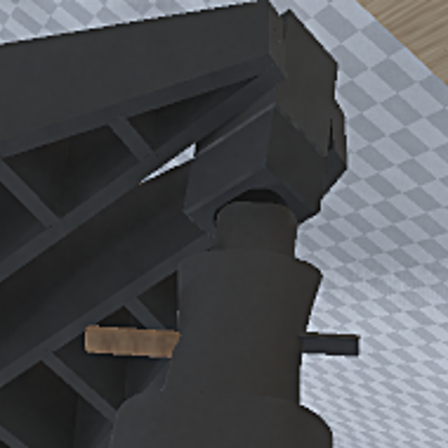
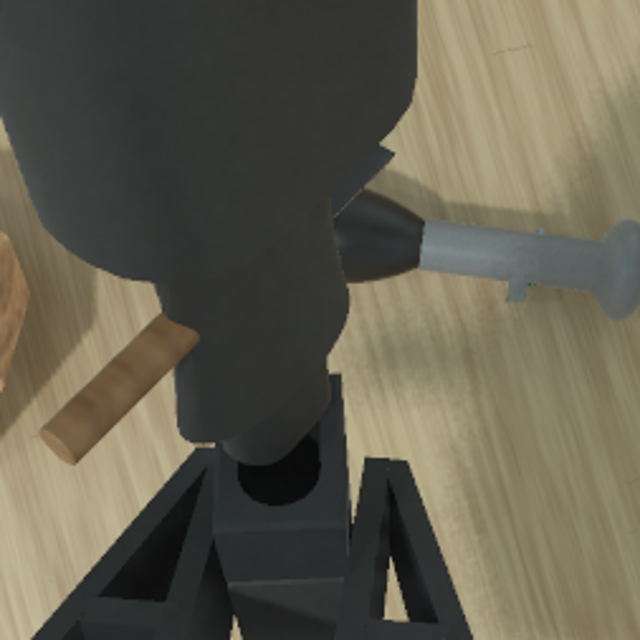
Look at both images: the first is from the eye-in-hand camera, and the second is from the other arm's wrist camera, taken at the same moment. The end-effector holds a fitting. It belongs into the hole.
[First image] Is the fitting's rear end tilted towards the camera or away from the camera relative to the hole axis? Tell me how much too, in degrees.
0 degrees

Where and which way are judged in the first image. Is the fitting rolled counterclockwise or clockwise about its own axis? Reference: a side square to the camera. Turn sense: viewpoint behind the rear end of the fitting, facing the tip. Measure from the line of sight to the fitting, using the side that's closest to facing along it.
Counterclockwise

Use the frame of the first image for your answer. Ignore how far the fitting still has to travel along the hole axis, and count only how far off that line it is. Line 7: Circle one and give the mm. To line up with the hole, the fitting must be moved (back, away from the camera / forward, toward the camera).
Back, away from the camera, 1.3 mm

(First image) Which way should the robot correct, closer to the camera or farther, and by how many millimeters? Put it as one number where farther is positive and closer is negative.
+1.3 mm

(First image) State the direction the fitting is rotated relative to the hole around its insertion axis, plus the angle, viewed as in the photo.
clockwise, 39°

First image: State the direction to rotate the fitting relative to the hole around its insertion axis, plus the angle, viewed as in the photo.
counterclockwise, 39°
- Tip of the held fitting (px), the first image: (257, 220)
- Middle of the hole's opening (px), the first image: (250, 215)
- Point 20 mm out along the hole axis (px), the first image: (228, 352)
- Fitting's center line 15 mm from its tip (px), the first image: (241, 323)
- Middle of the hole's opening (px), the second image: (278, 447)
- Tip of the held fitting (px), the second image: (275, 416)
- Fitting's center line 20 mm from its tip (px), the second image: (247, 241)
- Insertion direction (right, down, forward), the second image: [0.03, 0.56, 0.83]
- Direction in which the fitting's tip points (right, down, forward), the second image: [0.03, 0.56, 0.83]
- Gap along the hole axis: 1.8 mm
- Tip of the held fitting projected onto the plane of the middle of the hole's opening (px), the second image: (277, 429)
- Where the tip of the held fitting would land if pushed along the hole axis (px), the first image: (259, 208)

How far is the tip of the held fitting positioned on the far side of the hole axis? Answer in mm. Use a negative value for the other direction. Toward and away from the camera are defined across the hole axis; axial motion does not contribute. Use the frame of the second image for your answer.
+1.6

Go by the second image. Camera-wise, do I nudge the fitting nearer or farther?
nearer
